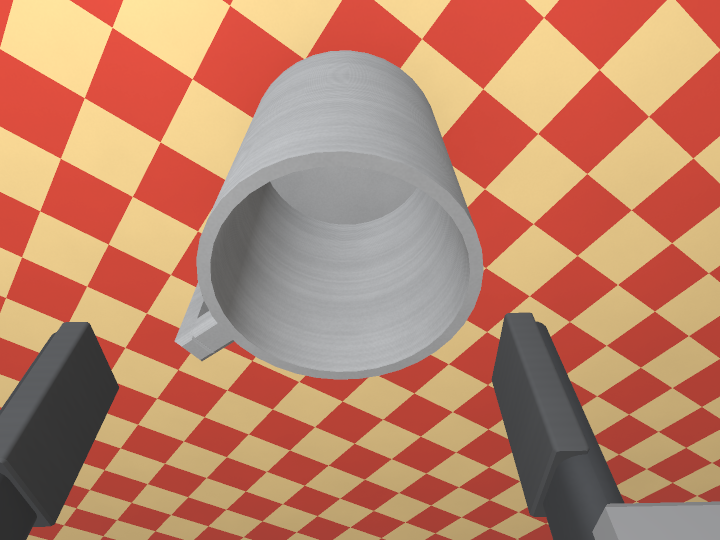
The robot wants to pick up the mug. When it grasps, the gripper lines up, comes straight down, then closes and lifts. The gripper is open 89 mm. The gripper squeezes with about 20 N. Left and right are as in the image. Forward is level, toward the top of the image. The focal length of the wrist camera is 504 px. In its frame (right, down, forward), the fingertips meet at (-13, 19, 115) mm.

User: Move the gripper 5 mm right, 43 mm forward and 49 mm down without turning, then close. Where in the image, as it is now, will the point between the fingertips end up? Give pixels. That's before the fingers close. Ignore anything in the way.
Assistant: (326, 92)

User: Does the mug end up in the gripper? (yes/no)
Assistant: no

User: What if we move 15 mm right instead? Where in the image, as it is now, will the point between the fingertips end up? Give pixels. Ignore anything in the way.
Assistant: (366, 351)

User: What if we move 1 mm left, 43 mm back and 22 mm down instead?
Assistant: (313, 398)

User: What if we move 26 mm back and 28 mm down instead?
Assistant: (315, 345)

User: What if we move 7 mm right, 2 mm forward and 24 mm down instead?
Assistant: (334, 279)

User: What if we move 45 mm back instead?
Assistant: (312, 464)

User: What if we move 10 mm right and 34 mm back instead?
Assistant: (348, 440)

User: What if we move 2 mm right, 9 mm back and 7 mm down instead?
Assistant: (314, 357)
